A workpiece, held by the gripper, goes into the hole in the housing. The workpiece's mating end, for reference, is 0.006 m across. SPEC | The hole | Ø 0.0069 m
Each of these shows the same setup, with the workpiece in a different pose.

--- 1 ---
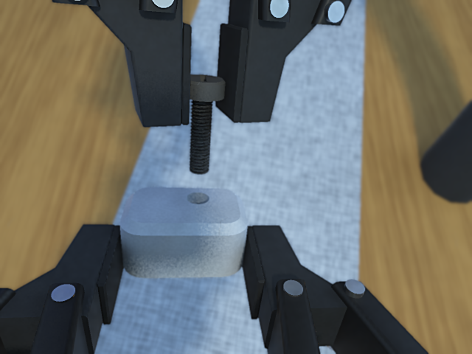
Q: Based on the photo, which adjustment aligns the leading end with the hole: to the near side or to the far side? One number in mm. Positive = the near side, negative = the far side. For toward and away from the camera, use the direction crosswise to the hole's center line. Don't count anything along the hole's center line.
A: 0.0
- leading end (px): (199, 170)

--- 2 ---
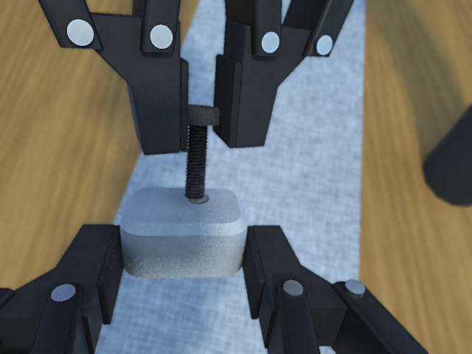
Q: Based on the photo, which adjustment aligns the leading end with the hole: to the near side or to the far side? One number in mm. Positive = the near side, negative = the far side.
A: -1.9
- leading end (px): (194, 196)
